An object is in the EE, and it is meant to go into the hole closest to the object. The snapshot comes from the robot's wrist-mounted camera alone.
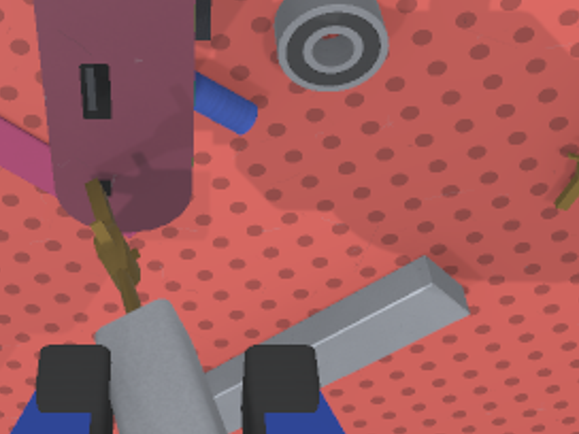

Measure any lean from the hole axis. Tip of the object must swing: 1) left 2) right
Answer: 2
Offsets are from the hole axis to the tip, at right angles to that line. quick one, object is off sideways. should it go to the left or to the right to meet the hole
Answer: to the right
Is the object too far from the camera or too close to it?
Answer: Too close to the camera, by 3 mm.
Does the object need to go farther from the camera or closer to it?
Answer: Farther from the camera, by 3 mm.
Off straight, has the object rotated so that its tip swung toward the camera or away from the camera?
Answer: Away from the camera
